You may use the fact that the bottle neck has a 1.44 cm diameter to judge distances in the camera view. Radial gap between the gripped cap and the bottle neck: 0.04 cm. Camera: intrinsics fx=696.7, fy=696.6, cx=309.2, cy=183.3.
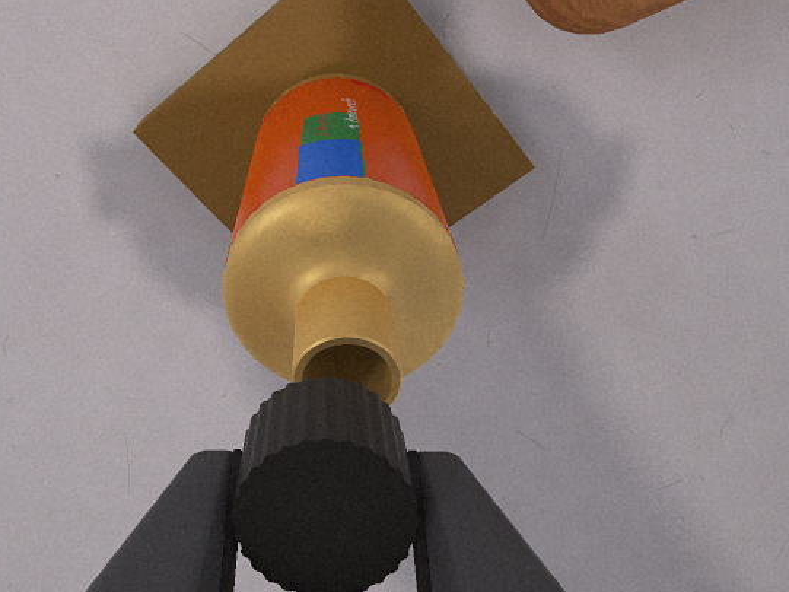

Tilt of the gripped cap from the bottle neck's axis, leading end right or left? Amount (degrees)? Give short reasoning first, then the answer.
Leading end at (324, 448)
10 mm back along its center line: (325, 507)
If it were straight, that would be at (324, 519)
The difference has a component of 0.9 px right
At about 9.49 px/mm, that's 0.9 / 9.49 = 0.1 mm
Its tail end leans asin(0.1 / 10) = 1° that way, so its leading end points left
Answer: left, 1°
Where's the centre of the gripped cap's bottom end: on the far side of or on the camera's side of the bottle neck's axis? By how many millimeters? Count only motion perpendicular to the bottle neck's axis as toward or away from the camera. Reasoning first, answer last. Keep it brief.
Leading end at (324, 448), bottle neck at (346, 381)
Gap along the axis ≈ 9.2 mm
Pushed straight on, it lands at (324, 396)
Its miss has a component of 14.4 px away from the camera
Scale that way ≈ 6.14 px/mm
Offset = 14.4 / 6.14 = 2.3 mm
Answer: far side, 2.3 mm
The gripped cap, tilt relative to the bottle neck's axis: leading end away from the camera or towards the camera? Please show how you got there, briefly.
If it were straight, the gripped cap would be seen about 44° from end-on
It's seen about 35° from end-on
Its tail end leans 44 - 35 = 9° towards the camera, so its leading end points away from the camera
Answer: away
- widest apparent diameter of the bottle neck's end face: 111 px
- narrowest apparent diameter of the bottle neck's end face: 89 px
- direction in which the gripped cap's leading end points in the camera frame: [0.01, -0.24, 0.97]
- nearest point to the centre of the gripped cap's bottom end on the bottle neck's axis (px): (349, 433)
